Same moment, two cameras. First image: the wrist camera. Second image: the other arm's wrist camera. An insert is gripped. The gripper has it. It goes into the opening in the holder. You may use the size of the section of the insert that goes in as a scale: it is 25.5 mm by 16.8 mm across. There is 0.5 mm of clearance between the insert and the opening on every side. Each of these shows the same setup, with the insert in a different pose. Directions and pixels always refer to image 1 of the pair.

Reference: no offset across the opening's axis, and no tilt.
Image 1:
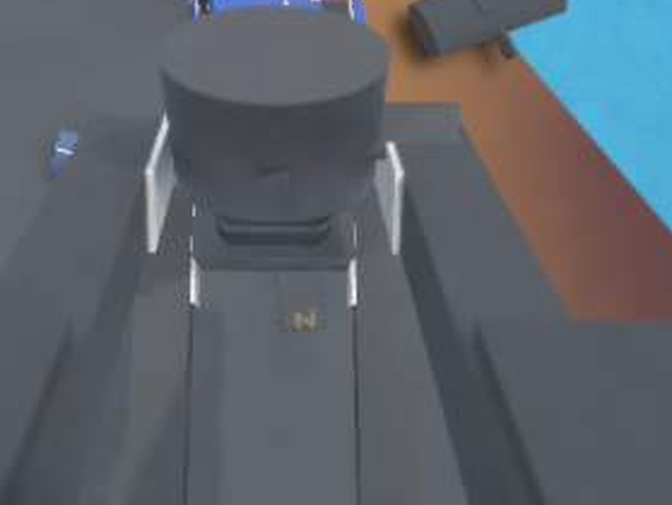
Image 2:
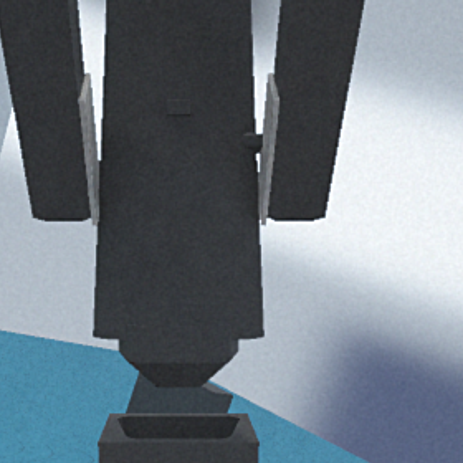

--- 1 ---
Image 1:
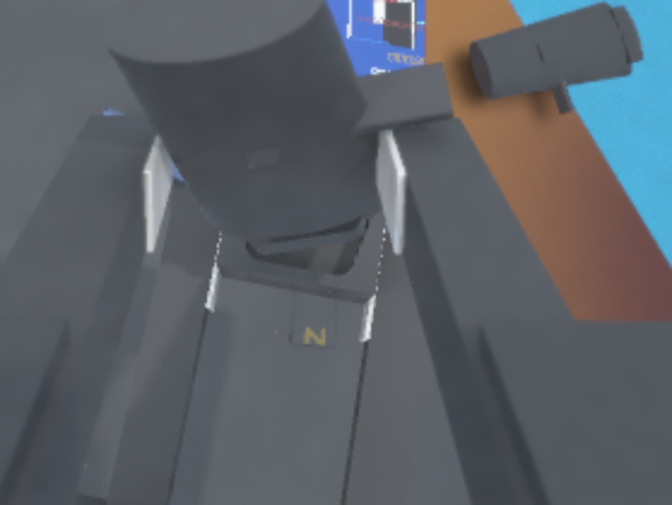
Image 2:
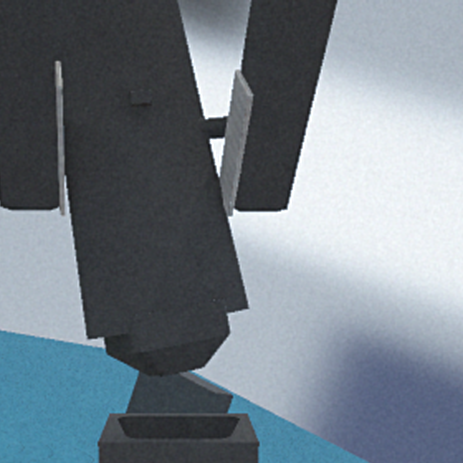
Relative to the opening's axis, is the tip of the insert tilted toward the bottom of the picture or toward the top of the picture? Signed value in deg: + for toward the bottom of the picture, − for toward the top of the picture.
6

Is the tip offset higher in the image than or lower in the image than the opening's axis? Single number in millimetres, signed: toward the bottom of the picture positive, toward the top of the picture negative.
-0.3
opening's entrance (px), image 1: (304, 221)
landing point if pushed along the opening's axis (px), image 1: (305, 220)
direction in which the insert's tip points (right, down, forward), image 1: [0.17, 0.44, 0.88]

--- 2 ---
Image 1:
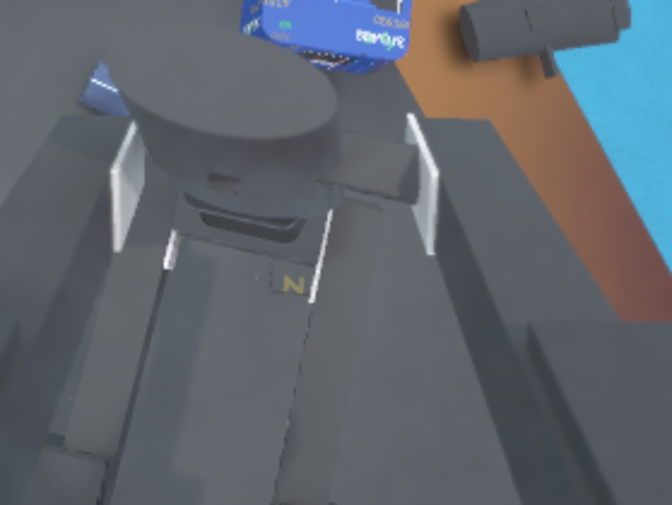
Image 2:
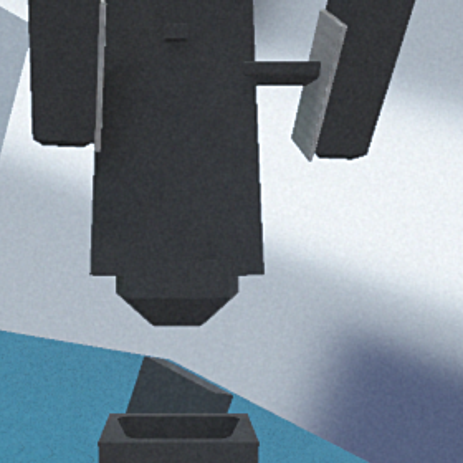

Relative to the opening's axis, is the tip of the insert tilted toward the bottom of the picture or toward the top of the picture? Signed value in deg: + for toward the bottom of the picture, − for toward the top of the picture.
0

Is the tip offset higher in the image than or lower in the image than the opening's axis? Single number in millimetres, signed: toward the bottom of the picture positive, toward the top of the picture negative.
-0.2
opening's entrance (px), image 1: (256, 192)
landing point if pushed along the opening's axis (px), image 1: (255, 191)
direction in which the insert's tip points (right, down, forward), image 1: [0.02, 0.28, 0.96]
